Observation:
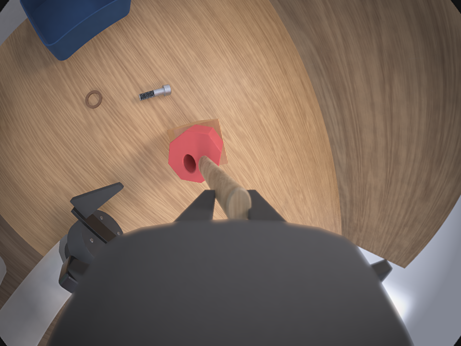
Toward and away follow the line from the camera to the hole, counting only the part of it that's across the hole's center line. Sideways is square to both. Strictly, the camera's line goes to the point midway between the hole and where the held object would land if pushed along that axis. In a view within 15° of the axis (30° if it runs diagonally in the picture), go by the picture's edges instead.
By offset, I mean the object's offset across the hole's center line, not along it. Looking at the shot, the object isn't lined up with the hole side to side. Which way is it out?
Right
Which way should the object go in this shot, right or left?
It should go left.
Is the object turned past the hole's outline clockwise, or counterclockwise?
clockwise
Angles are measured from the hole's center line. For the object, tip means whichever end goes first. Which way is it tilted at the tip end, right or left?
left
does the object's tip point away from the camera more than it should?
yes
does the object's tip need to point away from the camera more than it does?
no
